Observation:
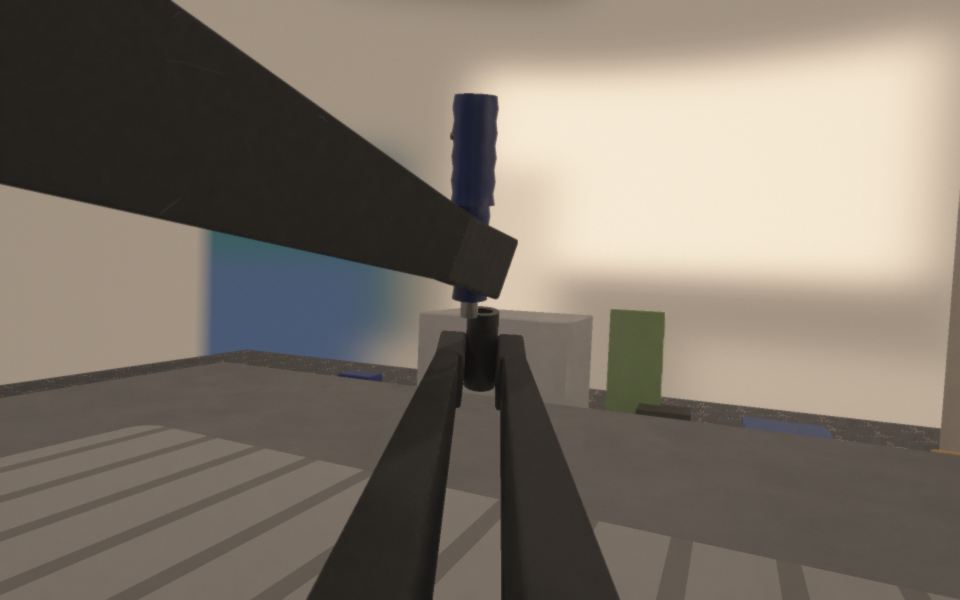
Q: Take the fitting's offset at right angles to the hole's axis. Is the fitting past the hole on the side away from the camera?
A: No
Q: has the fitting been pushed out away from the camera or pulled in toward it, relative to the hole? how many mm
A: pulled in toward the camera, 13 mm
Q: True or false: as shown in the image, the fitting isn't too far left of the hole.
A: False
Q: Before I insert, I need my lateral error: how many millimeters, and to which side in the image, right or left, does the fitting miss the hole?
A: 4 mm, left
